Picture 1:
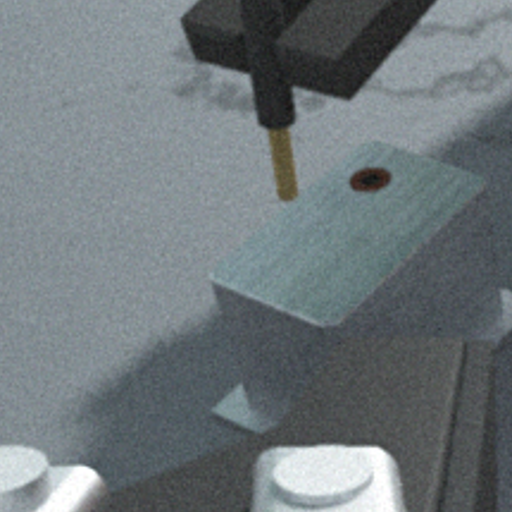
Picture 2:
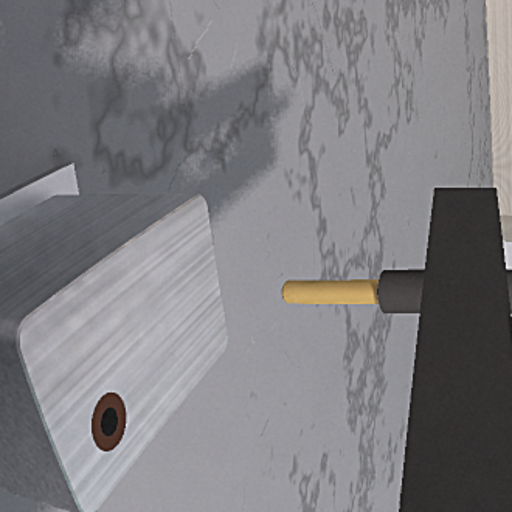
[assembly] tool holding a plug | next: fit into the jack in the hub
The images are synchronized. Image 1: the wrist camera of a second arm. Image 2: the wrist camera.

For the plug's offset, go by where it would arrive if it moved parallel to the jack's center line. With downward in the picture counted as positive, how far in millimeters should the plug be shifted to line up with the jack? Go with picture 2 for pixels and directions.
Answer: +24.1 mm

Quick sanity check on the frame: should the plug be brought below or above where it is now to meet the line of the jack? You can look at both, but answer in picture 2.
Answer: Below

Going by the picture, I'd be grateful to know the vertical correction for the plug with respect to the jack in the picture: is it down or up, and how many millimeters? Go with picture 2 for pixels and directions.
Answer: Down, 24.1 mm

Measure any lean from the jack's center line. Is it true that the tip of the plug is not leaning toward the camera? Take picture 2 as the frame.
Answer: Yes

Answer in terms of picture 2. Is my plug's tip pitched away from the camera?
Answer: Yes.

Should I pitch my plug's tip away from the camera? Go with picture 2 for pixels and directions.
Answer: No.

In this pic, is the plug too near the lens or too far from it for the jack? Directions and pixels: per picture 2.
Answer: Too far

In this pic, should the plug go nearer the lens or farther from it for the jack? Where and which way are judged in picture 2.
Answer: Nearer

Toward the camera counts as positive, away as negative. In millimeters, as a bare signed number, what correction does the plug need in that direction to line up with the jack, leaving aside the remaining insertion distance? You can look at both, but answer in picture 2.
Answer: 20.8

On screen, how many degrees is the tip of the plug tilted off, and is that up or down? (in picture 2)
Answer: 4°, down
